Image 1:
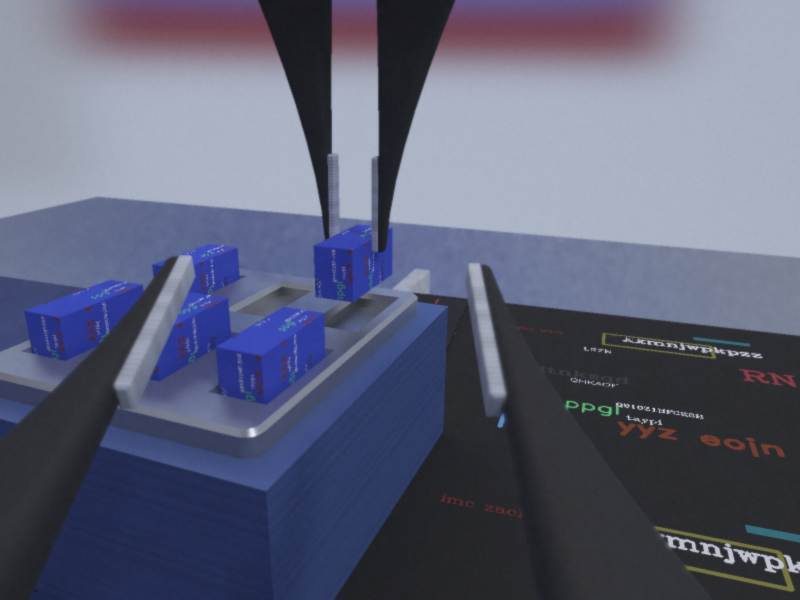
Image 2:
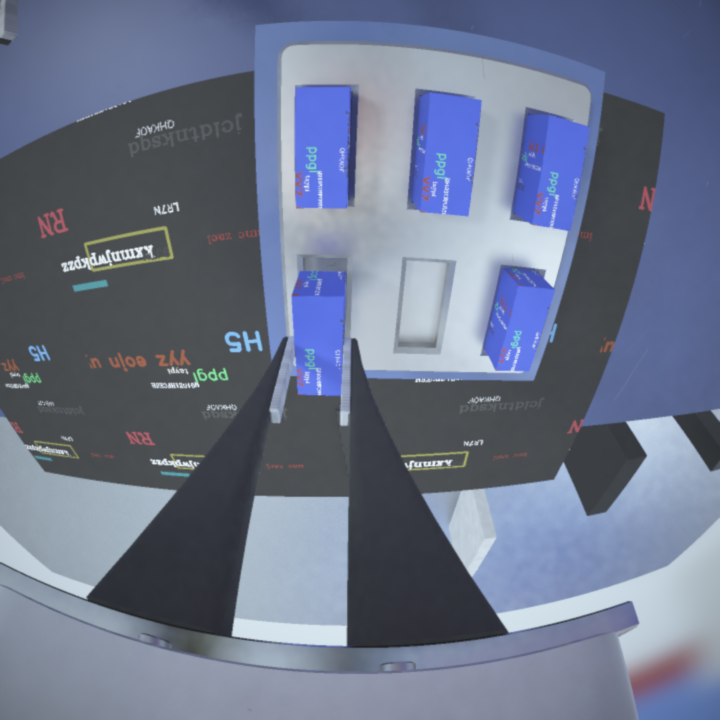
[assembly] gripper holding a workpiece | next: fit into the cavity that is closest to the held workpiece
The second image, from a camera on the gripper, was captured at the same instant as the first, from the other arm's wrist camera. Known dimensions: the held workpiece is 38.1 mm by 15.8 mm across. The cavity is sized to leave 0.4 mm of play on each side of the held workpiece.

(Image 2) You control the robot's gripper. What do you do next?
It's lined up and straight, so push it straight in.

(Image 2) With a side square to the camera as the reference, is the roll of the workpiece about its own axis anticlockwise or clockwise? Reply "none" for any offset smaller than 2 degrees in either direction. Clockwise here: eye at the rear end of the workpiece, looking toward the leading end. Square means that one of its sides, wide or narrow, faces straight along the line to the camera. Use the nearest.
anticlockwise
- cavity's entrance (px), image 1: [356, 310]
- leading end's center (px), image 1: [355, 285]
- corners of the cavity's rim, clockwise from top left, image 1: [315, 323], [358, 293], [393, 298], [354, 329]
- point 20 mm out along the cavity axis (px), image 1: [356, 262]
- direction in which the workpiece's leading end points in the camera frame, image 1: [-0.01, 0.94, 0.33]
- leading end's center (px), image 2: [323, 319]
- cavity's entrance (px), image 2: [325, 306]
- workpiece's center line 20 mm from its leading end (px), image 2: [319, 349]
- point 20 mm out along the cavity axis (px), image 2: [320, 332]
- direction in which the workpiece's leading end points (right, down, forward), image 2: [-0.01, -0.58, 0.82]
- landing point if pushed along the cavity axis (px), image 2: [325, 306]
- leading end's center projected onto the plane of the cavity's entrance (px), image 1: [356, 309]

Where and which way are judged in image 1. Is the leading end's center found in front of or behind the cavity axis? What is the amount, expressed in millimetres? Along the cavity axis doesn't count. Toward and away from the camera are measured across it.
behind, 0.1 mm
